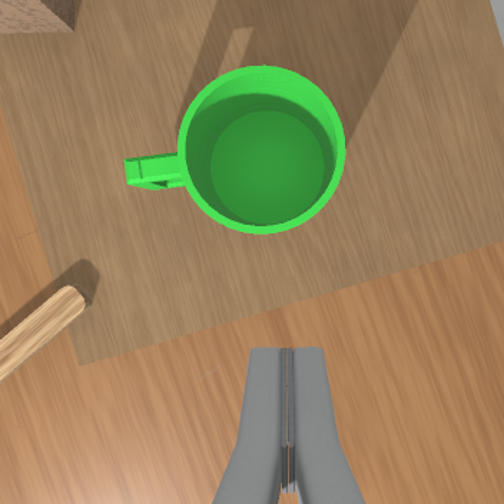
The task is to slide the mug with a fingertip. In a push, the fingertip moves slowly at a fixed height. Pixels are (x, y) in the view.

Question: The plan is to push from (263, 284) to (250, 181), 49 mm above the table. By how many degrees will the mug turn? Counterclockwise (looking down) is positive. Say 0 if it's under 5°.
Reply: 0
